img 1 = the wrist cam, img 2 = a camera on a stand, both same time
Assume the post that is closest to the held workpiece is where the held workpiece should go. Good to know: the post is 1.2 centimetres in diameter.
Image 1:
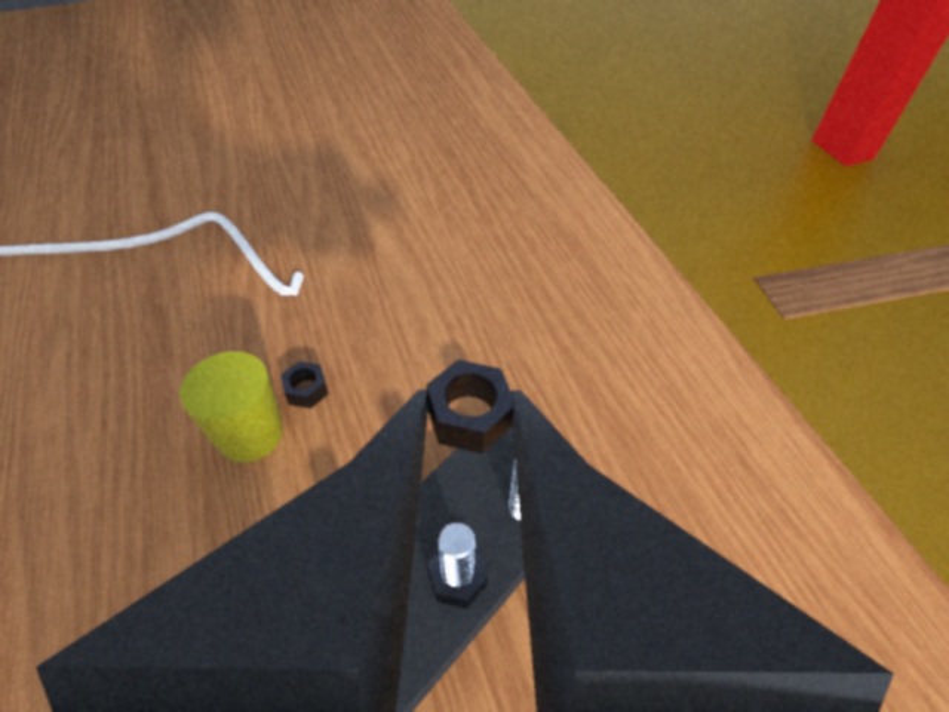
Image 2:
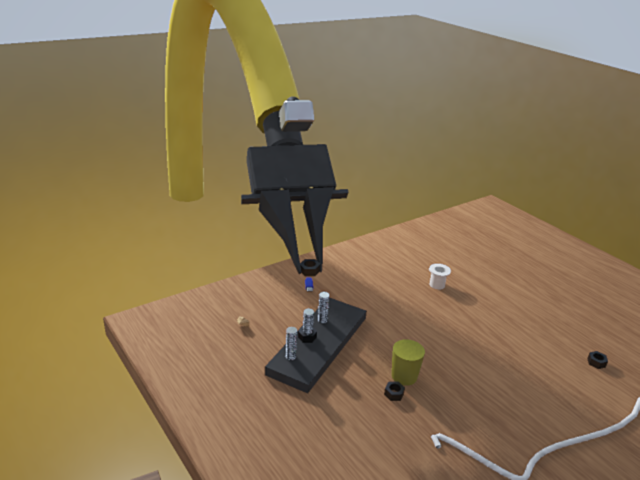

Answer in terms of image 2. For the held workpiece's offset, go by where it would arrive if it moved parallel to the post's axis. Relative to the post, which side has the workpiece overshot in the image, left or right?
Left
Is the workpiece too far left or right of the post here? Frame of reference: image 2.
left
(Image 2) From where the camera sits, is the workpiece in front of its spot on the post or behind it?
in front
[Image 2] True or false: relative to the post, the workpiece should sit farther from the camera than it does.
True
